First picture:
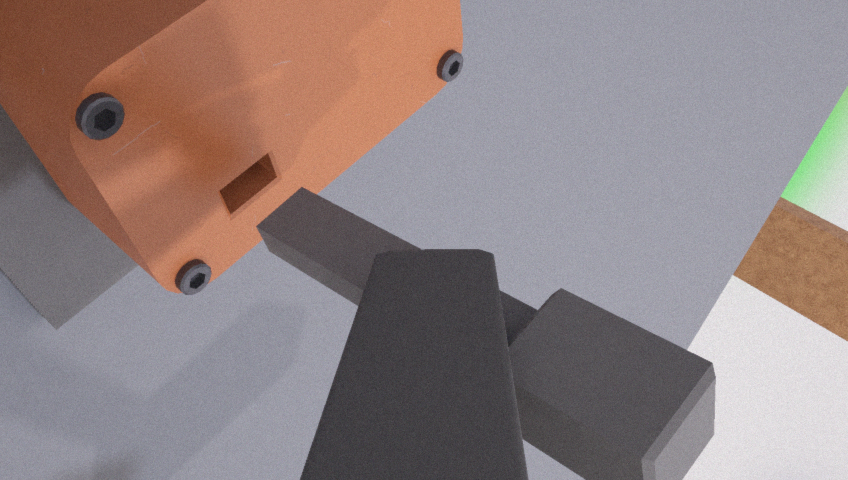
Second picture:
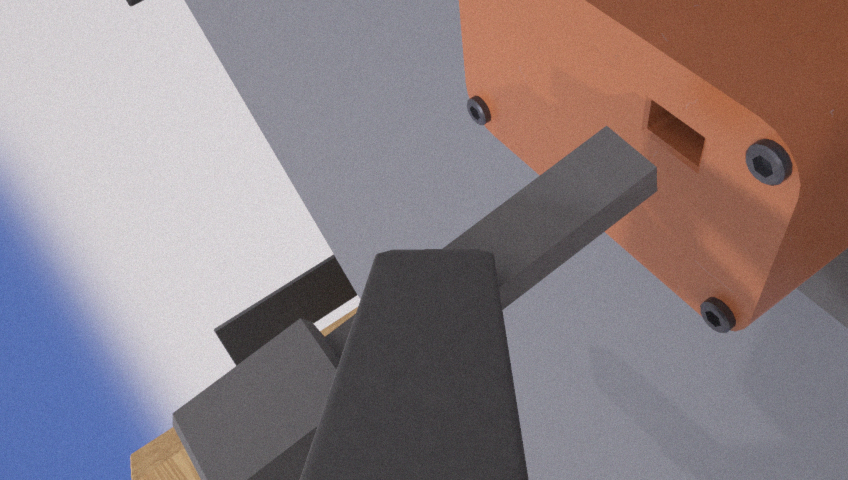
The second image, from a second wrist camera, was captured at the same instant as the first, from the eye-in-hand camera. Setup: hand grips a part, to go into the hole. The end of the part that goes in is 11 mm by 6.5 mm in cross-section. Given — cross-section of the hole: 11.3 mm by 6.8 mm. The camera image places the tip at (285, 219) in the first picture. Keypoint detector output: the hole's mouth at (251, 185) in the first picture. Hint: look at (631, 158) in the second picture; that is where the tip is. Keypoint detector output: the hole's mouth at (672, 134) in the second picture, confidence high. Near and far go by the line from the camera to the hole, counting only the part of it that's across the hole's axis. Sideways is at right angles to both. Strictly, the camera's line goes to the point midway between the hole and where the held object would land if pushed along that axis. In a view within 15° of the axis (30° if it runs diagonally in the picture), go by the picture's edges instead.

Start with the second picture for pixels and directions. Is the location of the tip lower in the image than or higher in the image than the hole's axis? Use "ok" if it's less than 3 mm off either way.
ok
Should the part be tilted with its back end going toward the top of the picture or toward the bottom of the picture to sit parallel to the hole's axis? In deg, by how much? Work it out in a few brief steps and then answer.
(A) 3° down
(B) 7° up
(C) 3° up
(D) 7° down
Tip at (631, 158)
50 mm back along its center line: (370, 356)
If it were straight, that would be at (362, 337)
The difference has a component of 21.1 px toward the bottom of the picture
At about 7.08 px/mm, that's 21.1 / 7.08 = 3.0 mm
Its back end leans asin(3.0 / 50) = 3° that way, so its tip points toward the top of the picture
So: C
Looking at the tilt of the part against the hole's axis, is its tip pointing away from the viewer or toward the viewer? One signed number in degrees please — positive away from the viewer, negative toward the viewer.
-10
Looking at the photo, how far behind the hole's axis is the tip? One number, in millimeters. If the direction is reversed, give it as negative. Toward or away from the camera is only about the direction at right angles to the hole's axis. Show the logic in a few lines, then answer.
The second picture: tip at (631, 158), hole at (672, 134)
The first picture: tip at (285, 219), hole at (251, 185)
Let g be the gap along the axis, d the offset away from the second picture's camera, and s the offset downward in the second picture
s ≈ -0.4 mm
In the second picture it looks 6.8 mm out along the axis: 0.83 g + 0.56 d = 6.8
In the first picture it looks 8.2 mm out along the axis: 0.77 g - 0.4 d - 0.5 s = 8.2
Solving: g = 9.4 mm, d = -1.8 mm
So: -1.8
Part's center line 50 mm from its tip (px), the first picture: (507, 345)
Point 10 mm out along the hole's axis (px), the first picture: (287, 212)
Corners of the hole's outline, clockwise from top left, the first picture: (221, 192), (270, 154), (279, 178), (232, 216)
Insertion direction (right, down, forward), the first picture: [-0.73, -0.50, 0.47]
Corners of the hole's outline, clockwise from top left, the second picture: (648, 100), (702, 139), (695, 168), (644, 130)
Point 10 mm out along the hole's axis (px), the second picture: (625, 165)
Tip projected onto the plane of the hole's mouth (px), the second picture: (676, 128)
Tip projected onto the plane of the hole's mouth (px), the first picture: (251, 193)
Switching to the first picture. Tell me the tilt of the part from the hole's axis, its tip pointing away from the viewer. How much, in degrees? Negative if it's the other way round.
9
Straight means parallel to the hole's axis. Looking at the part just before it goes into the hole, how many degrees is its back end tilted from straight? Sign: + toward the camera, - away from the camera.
+9°
